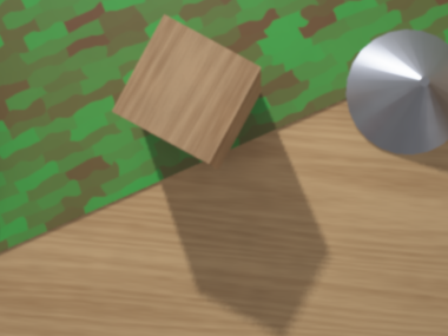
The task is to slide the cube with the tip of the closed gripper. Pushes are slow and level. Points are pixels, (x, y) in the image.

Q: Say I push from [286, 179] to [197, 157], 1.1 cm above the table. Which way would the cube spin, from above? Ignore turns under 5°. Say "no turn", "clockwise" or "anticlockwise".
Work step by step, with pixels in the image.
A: In the image, it goes mostly left.
The center of mass is at [194, 100]. Projected to the push's height, it's at [198, 106].
The push's line passes below the center of mass.
Pushing left, below the center of mass, turns it clockwise.
Answer: clockwise
